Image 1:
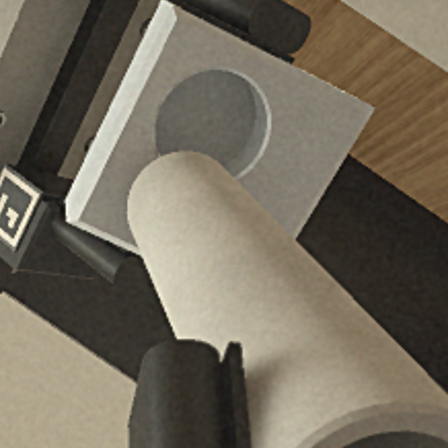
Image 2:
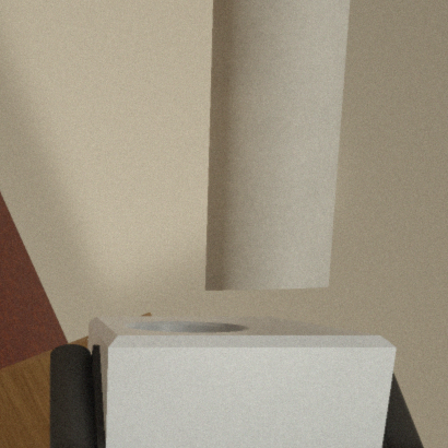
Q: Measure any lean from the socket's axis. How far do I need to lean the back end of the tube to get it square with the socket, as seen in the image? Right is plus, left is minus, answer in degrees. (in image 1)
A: -2°
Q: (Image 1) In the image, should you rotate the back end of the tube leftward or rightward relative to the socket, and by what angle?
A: Leftward, 2°
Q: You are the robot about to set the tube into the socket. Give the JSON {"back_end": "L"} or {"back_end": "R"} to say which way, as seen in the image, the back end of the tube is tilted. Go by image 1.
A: {"back_end": "R"}
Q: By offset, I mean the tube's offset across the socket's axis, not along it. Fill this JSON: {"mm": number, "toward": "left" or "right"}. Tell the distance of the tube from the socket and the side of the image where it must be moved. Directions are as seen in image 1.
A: {"mm": 6, "toward": "right"}
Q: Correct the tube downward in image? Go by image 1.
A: No
